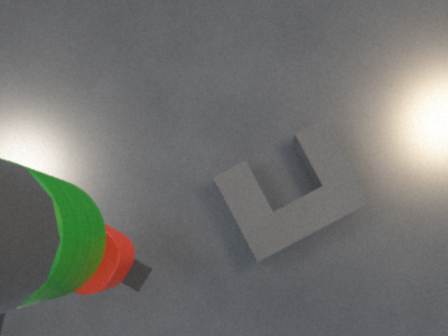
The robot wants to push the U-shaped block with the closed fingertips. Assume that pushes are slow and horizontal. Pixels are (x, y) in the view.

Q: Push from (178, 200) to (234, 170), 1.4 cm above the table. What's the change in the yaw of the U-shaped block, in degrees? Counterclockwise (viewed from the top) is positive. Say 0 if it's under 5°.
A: -12

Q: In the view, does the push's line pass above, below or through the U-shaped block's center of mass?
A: Above it

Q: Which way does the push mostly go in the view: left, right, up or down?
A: right
